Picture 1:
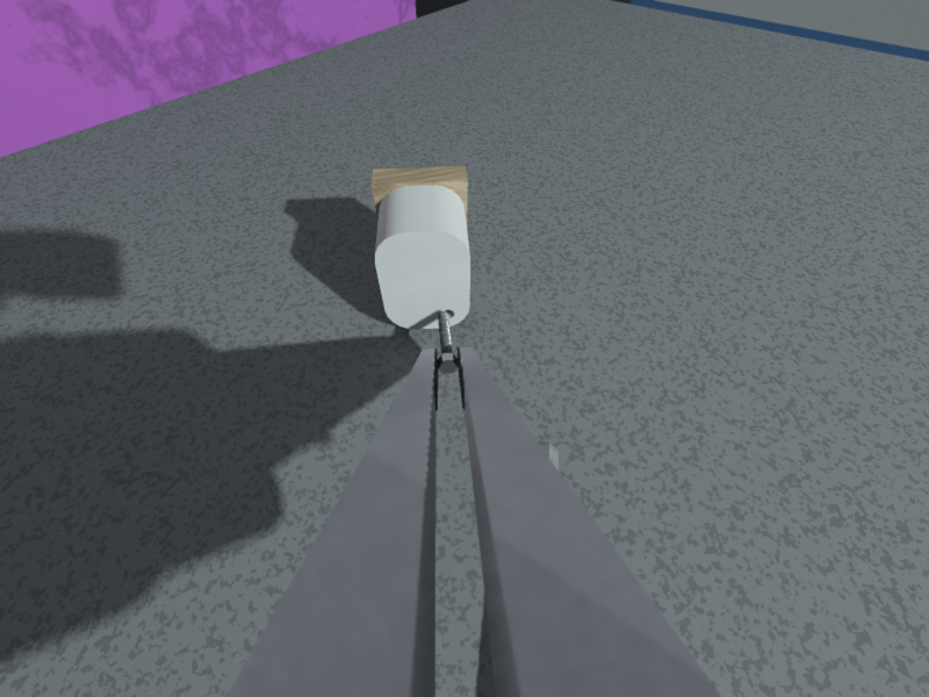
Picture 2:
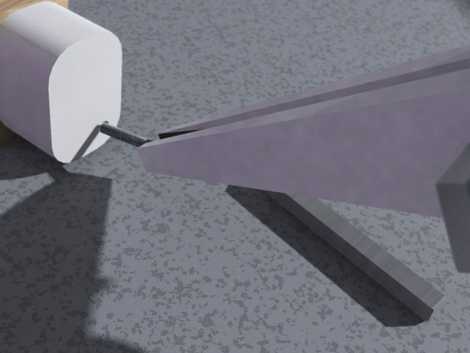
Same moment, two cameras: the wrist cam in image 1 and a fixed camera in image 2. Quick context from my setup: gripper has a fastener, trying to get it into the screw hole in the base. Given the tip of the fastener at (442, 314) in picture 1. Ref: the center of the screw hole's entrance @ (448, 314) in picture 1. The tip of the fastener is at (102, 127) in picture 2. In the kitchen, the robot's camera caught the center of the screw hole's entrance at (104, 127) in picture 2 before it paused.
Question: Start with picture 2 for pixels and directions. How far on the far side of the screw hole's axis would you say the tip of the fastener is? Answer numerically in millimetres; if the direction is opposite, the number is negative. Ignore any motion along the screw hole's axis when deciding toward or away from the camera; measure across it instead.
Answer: -3
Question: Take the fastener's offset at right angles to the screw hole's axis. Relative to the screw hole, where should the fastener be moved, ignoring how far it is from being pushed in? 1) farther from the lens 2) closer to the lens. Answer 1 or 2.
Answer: 1
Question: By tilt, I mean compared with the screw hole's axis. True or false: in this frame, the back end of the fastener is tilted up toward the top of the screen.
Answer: True
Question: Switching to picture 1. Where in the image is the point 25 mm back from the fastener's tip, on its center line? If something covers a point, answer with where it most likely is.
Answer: (447, 359)
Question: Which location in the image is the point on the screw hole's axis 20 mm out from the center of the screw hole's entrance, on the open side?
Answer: (450, 355)
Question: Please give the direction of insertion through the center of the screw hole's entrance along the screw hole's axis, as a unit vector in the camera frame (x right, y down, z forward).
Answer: [-0.07, -0.78, 0.62]
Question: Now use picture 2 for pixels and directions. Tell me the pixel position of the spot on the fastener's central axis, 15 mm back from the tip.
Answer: (135, 140)
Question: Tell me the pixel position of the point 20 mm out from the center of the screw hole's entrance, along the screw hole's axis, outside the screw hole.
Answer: (145, 152)
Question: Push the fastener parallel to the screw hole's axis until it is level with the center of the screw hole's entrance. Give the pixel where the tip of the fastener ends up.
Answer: (99, 125)
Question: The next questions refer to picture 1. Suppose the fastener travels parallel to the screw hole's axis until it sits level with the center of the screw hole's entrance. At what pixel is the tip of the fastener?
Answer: (442, 311)
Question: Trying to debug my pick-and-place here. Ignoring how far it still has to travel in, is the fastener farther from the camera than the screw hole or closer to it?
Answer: Closer
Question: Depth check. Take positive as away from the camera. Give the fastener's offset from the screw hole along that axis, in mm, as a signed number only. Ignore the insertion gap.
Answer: -2
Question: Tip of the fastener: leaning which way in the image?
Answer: Left
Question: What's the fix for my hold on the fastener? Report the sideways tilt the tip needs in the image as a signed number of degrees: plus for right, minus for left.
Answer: 2.1°
